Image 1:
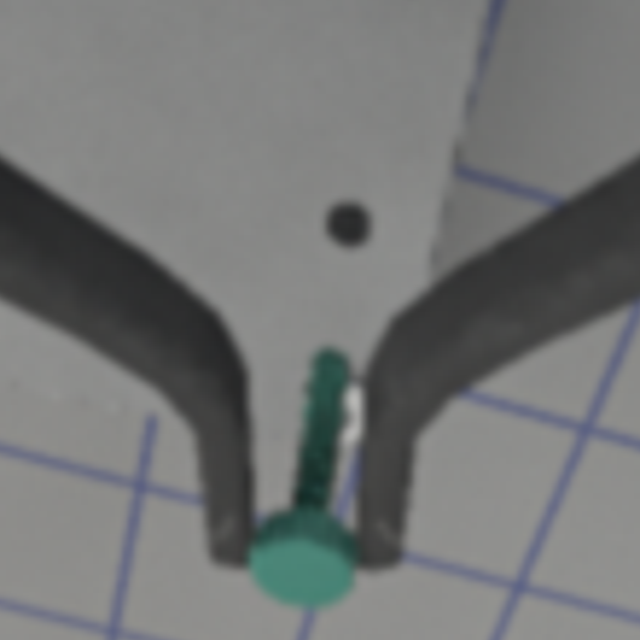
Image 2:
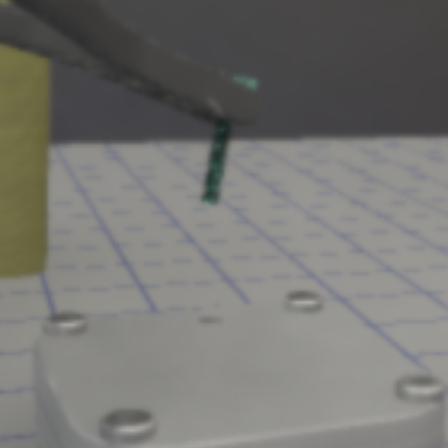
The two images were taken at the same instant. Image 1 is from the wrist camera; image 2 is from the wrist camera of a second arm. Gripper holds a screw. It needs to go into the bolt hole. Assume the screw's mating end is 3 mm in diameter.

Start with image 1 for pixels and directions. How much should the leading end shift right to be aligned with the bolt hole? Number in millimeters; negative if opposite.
0
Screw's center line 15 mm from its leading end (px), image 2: (227, 104)
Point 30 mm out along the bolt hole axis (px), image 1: (316, 467)
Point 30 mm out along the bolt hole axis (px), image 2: (210, 125)
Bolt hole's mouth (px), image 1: (349, 225)
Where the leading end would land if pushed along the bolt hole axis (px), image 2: (209, 320)
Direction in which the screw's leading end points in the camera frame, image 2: [-0.20, 0.97, 0.12]
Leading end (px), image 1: (331, 362)
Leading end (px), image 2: (209, 203)
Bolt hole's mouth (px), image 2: (210, 320)

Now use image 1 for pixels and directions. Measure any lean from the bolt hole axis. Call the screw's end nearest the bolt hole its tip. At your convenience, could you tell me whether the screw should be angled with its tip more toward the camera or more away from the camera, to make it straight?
Away

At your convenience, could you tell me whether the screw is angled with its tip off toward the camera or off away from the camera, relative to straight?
Toward
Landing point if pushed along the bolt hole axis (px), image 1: (349, 222)

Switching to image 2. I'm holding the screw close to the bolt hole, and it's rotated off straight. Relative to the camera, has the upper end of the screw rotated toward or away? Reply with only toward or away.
away

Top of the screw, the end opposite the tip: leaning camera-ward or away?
Away
